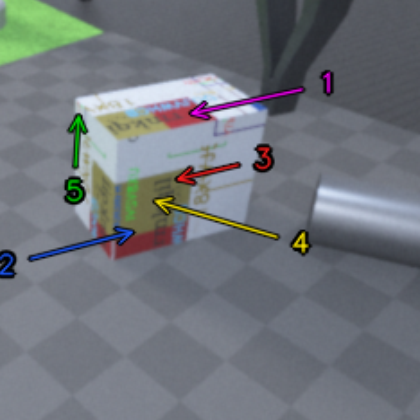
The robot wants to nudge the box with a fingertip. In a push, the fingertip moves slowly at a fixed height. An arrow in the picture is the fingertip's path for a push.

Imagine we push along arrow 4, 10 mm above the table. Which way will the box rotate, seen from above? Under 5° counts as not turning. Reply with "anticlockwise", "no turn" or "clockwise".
anticlockwise
